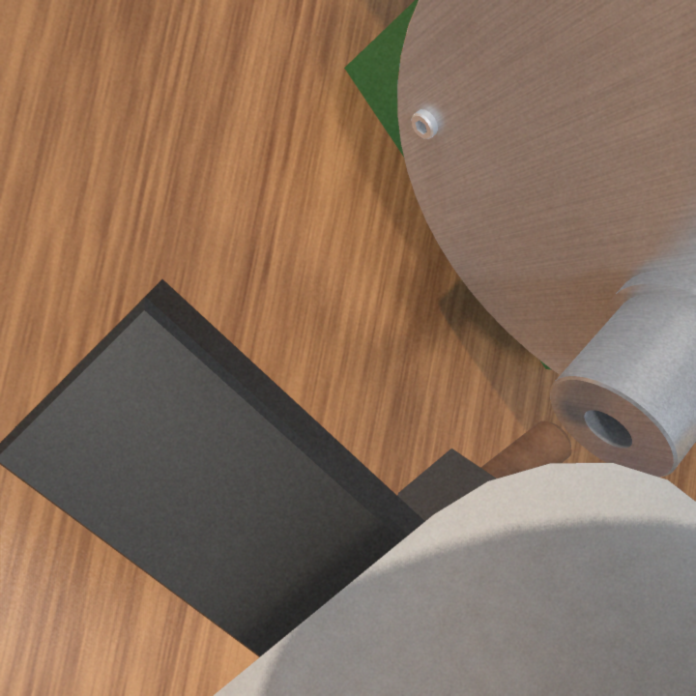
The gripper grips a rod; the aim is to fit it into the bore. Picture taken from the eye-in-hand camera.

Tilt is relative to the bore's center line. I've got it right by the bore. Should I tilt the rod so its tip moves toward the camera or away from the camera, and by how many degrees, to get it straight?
Tip toward the camera, 3°
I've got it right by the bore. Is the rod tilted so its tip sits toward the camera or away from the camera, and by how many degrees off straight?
Tip away from the camera, 3°
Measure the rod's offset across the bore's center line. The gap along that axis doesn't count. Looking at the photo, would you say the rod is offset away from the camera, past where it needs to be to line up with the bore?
Yes
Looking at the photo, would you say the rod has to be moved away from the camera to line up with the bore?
No
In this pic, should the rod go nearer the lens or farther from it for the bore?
Nearer
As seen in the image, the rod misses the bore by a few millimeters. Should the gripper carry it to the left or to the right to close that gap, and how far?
To the right, 5 mm
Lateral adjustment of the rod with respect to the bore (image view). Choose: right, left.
Right
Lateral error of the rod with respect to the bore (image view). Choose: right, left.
Left
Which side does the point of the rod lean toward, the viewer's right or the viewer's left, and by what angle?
The viewer's right, 9°
